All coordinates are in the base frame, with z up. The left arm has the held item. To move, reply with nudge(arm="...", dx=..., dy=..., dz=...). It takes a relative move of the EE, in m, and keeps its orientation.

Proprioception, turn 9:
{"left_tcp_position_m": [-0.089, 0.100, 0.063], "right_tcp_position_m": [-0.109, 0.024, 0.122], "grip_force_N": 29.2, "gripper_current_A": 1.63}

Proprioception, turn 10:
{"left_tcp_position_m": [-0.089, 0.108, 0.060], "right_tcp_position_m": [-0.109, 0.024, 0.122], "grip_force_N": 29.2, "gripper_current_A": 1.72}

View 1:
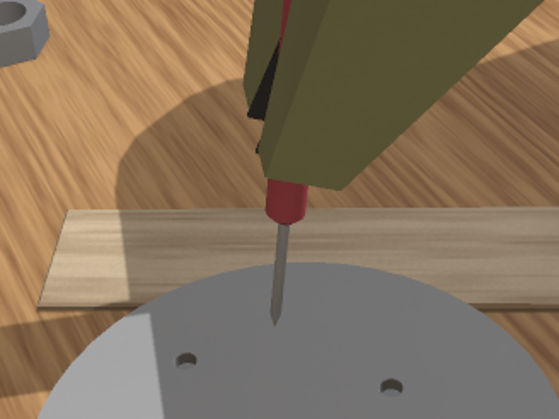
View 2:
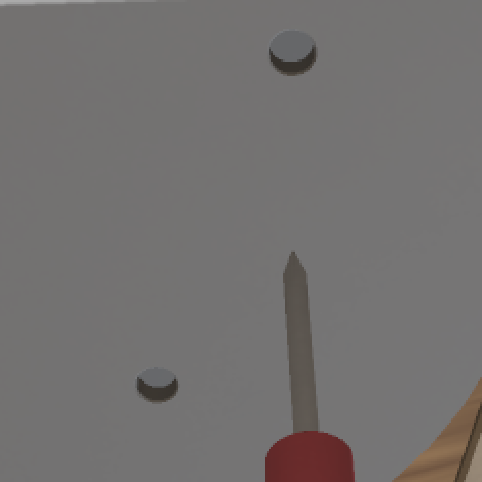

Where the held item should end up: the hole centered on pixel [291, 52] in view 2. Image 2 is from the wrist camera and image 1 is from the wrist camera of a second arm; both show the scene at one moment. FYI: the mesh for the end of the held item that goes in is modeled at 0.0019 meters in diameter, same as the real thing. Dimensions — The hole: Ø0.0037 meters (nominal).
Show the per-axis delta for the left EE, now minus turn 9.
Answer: [0.000, 0.008, -0.003]
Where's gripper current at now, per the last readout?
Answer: 1.72 A
